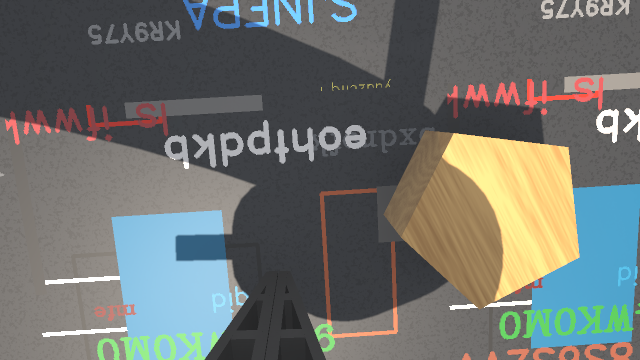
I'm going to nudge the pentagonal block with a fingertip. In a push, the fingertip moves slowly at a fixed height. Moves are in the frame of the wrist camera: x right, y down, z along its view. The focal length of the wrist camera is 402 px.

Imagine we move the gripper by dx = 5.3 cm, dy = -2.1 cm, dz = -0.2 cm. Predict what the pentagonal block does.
It slides along with almost no turn.
